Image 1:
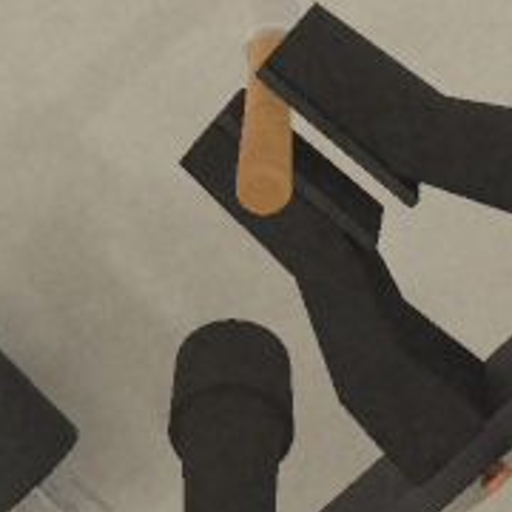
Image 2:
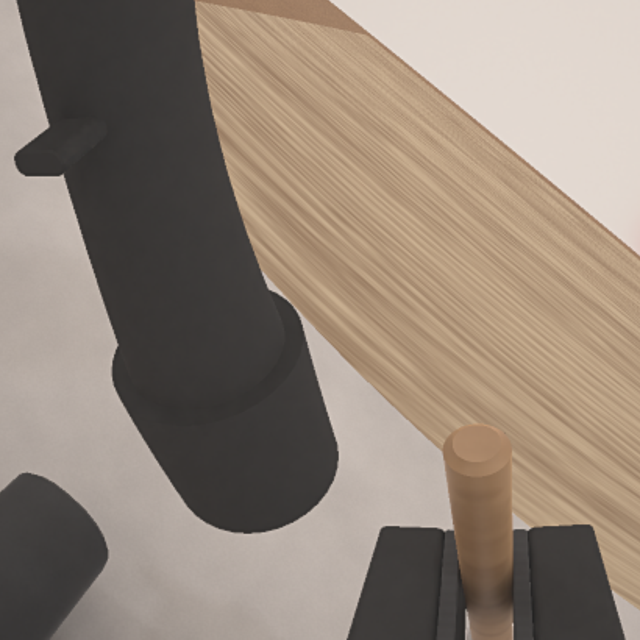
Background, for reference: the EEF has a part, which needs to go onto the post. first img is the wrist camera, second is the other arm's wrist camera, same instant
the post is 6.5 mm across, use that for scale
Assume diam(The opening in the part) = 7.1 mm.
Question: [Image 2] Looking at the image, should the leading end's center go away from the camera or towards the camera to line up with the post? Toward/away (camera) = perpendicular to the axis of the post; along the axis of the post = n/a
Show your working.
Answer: Image 2: leading end at [256, 462], post at [476, 443]
Image 1: leading end at [233, 366], post at [263, 192]
Let g be the gap along the axis, d the offset away from image 2's camera, and s the offset to the right in image 2
s ≈ -18.8 mm
In image 2 it looks -1.4 mm out along the axis: 0.62 g + 0.76 d + 0.2 s = -1.4
In image 1 it looks -2.3 mm across the axis (right is positive): -0.96 d + 0.29 s = -2.3
Solving: g = 7.8 mm, d = -3.3 mm
Final answer: Away

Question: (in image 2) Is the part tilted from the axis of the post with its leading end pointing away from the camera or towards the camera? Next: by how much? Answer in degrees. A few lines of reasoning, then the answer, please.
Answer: Leading end at [256, 462]
30 mm back along its center line: [125, 93]
If it were straight, that would be at [129, 87]
The difference has a component of 7.4 px towards the camera
At about 6.97 px/mm, that's 7.4 / 6.97 = 1.1 mm
Its back end leans asin(1.1 / 30) = 2° that way, so its leading end points away from the camera
Final answer: 2° away

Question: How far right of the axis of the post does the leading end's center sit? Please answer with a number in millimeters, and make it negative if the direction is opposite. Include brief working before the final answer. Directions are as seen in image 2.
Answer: Leading end at [256, 462], post at [476, 443]
Gap along the axis ≈ 7.9 mm
Pushed straight on, it lands at [282, 515]
Its miss has a component of 208.5 px left
Scale that way ≈ 11.1 px/mm
Offset = 208.5 / 11.1 = 18.8 mm
Final answer: -18.8

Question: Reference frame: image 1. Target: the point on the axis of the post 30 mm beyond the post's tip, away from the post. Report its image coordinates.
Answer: [254, 330]

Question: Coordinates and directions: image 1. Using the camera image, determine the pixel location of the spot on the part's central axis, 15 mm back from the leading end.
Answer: [230, 445]

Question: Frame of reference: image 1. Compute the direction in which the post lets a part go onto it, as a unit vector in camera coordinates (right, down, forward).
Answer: [0.01, -0.30, 0.95]

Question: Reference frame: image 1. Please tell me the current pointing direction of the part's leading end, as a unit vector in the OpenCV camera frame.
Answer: [-0.03, -0.31, 0.95]

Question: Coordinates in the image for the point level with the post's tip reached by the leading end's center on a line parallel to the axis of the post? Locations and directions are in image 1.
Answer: [236, 330]
